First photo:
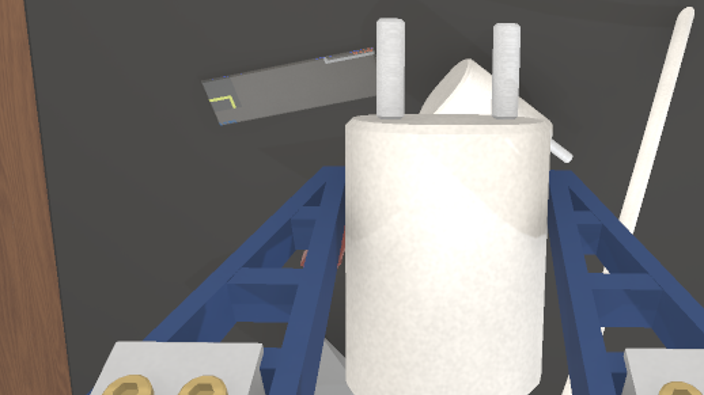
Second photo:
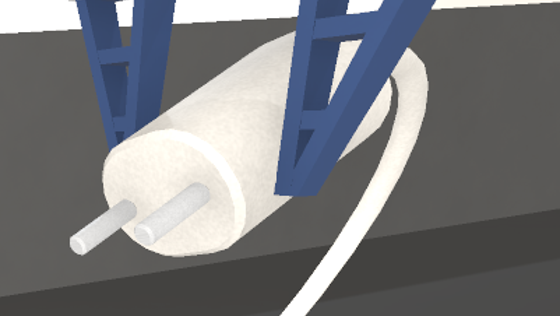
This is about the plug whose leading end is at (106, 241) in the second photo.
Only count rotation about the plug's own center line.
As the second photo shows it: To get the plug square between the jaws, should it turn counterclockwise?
no

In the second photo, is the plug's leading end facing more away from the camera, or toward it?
toward

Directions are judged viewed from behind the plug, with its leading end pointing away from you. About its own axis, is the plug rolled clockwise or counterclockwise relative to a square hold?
clockwise

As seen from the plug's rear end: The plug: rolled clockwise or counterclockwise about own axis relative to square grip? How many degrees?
15° clockwise

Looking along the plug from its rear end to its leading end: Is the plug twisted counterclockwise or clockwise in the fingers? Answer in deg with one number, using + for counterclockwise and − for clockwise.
-15
